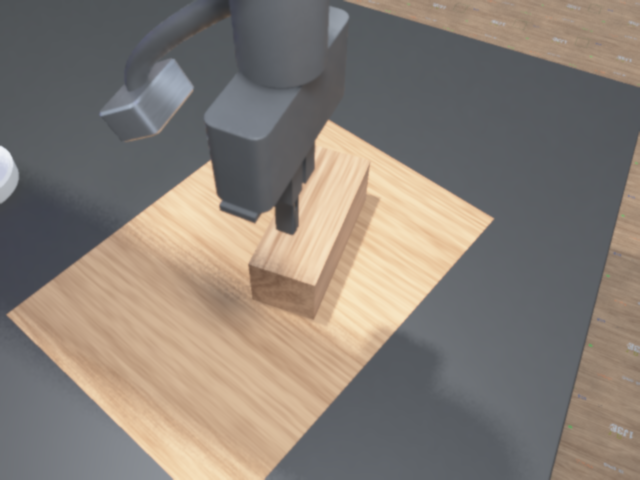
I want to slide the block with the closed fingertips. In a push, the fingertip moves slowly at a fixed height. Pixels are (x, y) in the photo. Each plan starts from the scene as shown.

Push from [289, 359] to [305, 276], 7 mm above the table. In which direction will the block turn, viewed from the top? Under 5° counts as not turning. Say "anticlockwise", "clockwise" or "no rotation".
no rotation

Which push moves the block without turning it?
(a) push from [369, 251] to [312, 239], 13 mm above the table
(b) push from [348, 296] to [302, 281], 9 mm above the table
(a)

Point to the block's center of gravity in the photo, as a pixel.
[312, 228]
